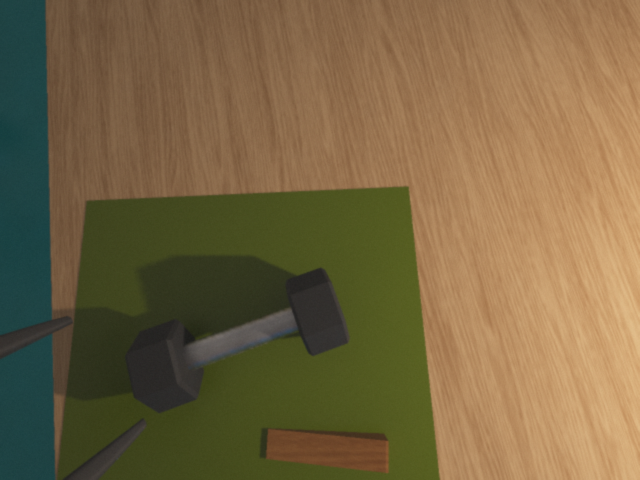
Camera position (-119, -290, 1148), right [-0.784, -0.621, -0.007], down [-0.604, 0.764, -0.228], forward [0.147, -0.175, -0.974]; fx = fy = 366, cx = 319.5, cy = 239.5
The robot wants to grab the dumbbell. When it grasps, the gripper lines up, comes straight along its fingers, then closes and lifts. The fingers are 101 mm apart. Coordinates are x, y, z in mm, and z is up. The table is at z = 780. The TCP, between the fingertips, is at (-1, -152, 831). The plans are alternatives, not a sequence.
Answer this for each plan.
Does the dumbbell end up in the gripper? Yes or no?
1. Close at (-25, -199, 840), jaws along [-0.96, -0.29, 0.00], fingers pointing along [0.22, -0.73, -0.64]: No
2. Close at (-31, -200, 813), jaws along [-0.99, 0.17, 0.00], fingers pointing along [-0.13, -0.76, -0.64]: No
